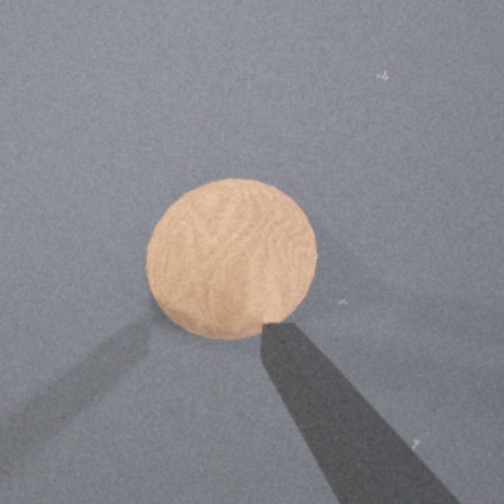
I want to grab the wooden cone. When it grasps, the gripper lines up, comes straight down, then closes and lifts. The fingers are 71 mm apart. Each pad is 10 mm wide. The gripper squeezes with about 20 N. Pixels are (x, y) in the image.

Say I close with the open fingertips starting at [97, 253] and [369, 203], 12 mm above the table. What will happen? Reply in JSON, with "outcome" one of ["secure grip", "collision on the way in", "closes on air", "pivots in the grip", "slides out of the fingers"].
{"outcome": "slides out of the fingers"}
